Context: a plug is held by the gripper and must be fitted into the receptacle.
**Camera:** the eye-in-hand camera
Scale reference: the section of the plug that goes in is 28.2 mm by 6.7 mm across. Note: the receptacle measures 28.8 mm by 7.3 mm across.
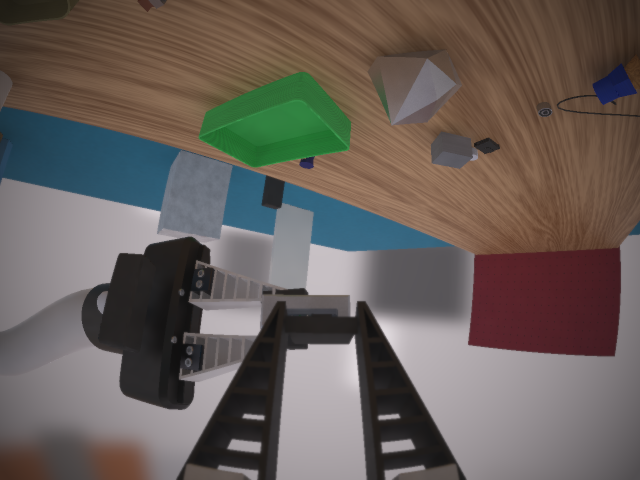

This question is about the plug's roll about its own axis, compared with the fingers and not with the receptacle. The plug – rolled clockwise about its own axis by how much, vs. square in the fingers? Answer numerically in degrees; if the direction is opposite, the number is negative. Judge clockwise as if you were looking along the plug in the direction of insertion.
1.1
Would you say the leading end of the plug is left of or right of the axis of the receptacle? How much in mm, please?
right, 5.6 mm
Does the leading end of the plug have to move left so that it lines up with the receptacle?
yes
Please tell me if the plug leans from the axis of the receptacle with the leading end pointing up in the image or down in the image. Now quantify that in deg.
down, 0.5°
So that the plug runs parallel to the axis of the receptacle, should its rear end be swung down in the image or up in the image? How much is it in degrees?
down, 0.5°
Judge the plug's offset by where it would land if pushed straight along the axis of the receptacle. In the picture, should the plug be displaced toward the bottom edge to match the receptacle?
No
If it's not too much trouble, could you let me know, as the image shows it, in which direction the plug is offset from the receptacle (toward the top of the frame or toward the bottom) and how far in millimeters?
Toward the bottom of the frame, 13.4 mm
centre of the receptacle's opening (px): (311, 315)
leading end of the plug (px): (321, 338)
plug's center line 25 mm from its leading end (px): (321, 327)
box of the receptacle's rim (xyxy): [284, 308, 338, 321]
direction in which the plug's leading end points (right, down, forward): [0.01, 0.49, 0.87]
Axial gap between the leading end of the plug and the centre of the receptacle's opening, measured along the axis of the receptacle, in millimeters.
Hard to tell from nearly end-on: probably 0 to 7 mm. A look from the side would help.
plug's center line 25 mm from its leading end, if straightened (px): (321, 328)
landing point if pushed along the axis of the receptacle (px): (321, 339)
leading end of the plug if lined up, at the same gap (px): (310, 313)
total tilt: 0.6°
